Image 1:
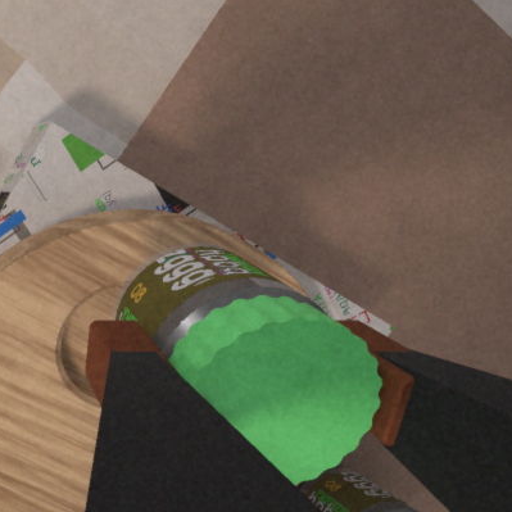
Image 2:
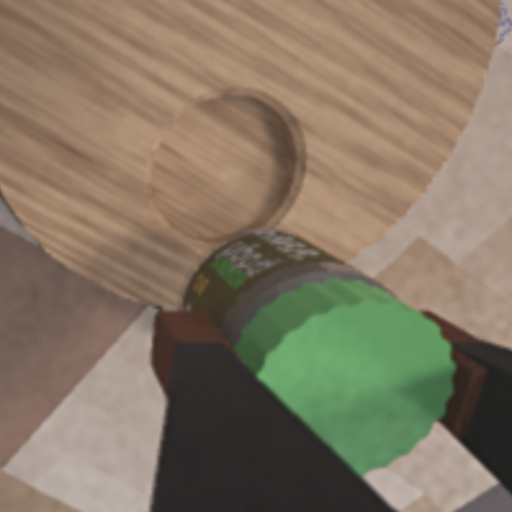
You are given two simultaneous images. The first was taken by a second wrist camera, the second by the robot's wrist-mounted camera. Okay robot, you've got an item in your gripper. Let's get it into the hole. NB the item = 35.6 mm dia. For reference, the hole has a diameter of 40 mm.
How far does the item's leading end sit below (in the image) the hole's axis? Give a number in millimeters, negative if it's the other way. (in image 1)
-24.4

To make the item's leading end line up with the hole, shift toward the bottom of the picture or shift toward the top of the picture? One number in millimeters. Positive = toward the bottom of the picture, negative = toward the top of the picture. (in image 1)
24.4
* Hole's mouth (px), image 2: (225, 173)
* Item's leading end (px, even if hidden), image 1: (182, 313)
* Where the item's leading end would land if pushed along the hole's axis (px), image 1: (141, 272)
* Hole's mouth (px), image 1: (125, 348)
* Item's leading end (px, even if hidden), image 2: (249, 299)
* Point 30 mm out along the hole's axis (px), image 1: (153, 391)

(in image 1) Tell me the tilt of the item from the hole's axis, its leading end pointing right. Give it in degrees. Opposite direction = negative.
0
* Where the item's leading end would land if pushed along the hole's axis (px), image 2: (207, 259)
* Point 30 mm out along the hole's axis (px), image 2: (264, 191)
